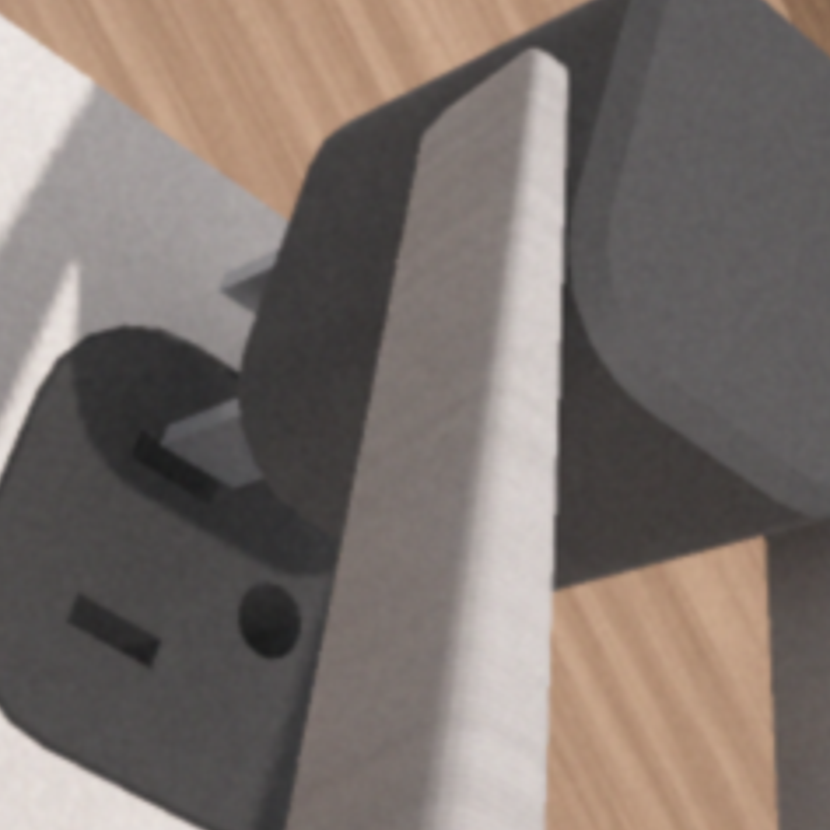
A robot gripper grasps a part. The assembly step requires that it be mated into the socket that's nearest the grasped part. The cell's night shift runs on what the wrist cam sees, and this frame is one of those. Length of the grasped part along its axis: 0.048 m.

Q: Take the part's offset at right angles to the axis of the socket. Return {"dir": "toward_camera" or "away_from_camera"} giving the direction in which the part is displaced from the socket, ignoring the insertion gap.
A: {"dir": "away_from_camera"}

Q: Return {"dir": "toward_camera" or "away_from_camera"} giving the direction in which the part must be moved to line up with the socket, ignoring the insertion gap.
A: {"dir": "toward_camera"}

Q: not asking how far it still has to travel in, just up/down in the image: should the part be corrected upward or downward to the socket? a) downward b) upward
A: a

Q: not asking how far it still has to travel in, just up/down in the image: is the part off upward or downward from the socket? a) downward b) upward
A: b

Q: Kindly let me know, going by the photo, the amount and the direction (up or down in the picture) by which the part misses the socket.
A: Up, 9 mm
